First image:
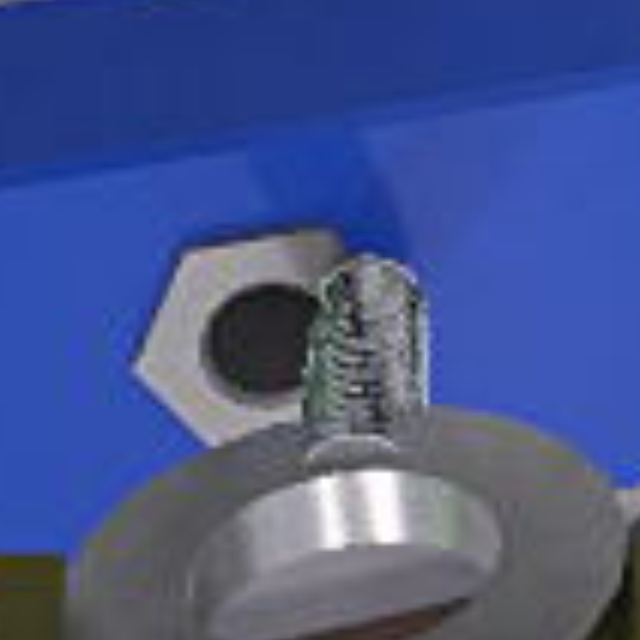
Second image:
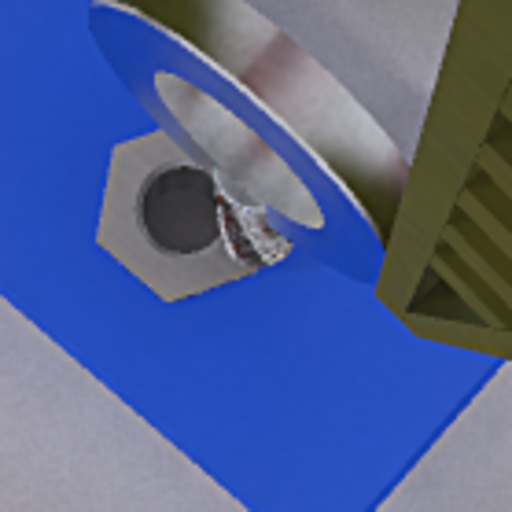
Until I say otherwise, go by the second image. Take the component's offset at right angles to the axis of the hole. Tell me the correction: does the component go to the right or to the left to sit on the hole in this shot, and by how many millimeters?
To the left, 7 millimeters
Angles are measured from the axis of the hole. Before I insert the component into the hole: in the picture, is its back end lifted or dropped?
Lifted
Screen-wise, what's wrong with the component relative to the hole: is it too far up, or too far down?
It's too far down on the screen.
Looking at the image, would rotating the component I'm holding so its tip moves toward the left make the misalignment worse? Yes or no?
No
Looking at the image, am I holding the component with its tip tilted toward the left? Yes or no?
No
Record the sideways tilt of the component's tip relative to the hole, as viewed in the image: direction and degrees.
Right, 4°
